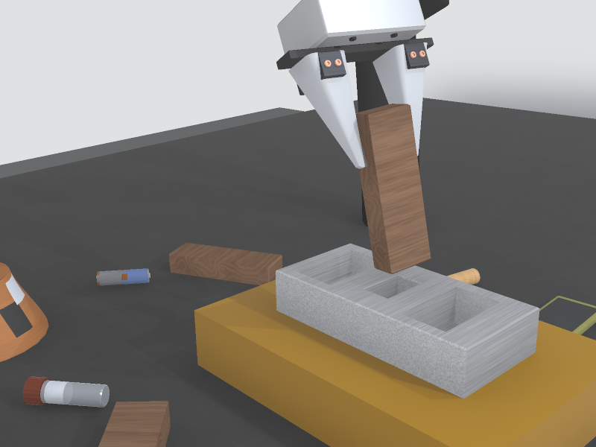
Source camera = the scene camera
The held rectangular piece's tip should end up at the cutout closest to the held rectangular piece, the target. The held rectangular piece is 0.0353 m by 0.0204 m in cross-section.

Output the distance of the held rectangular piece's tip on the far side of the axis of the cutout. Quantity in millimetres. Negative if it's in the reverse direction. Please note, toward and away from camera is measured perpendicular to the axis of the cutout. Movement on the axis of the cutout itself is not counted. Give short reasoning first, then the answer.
Tip at (402, 264), cutout at (392, 285)
Gap along the axis ≈ 13.5 mm
Pushed straight in, it lands at (402, 281)
Its miss has a component of 4.3 px to the far side
Scale that way ≈ 0.56 px/mm
Offset = 4.3 / 0.56 = 7.7 mm
Final answer: +7.7
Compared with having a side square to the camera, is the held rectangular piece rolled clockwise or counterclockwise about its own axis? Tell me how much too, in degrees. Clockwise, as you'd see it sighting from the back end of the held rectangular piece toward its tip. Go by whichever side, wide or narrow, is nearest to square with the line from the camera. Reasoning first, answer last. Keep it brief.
Across its tip, its midline runs from (384, 271) to (420, 257)
Square to the camera, that would run from (379, 267) to (425, 261)
So it's rolled about 35° counterclockwise
Final answer: 35° counterclockwise
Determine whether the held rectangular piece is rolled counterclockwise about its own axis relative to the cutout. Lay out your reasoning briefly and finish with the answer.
Across its tip, its midline runs from (384, 271) to (420, 257)
Matched to the cutout, that would run from (387, 272) to (417, 256)
So it's rolled about 12° clockwise
Final answer: no
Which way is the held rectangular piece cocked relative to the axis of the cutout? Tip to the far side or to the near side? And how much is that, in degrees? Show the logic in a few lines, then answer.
If it were straight, the held rectangular piece would be seen about 68° from end-on
It's seen about 70° from end-on
Its back end leans 70 - 68 = 2° to the far side, so its tip points to the near side
Final answer: 2° to the near side
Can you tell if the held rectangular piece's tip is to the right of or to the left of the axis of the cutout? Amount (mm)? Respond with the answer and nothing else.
6.6 mm right
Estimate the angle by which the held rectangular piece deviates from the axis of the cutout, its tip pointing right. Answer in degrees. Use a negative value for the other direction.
+9
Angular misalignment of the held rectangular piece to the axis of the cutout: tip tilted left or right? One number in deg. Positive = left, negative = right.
-9
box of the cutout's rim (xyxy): [364, 274, 420, 297]
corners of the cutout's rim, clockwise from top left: (364, 288), (397, 274), (420, 282), (387, 297)
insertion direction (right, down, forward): [0.02, 0.94, 0.33]
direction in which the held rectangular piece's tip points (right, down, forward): [0.17, 0.95, 0.27]
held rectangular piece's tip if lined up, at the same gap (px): (393, 268)
